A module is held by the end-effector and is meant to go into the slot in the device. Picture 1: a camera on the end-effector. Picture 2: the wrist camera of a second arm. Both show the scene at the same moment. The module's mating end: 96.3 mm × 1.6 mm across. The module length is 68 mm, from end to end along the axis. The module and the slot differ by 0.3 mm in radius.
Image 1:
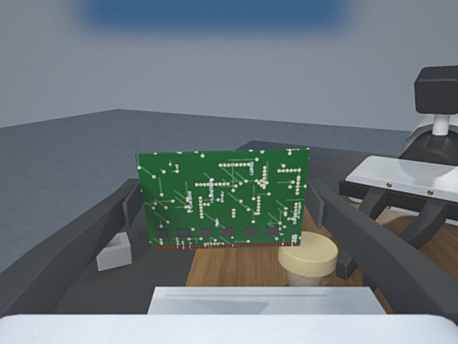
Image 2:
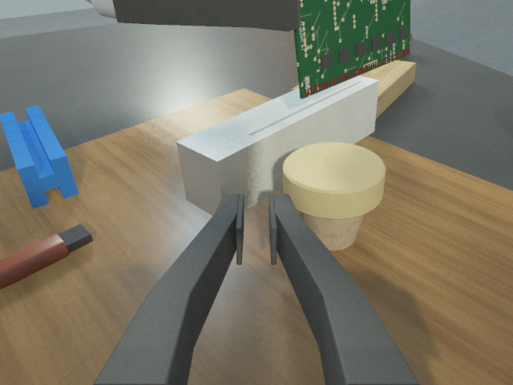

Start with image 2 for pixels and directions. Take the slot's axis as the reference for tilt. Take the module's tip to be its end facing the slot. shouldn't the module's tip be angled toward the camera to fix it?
no

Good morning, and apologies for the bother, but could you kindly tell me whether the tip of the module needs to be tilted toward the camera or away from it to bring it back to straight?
Away

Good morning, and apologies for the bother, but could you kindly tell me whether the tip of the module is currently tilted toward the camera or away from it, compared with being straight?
Toward

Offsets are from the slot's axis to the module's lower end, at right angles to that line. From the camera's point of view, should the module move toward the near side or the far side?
Toward the far side.

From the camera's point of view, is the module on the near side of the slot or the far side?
The near side.

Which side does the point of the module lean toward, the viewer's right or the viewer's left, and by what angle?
The viewer's right, 5°

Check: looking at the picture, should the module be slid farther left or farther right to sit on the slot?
Farther left

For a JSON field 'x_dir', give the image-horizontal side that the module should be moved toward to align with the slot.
left
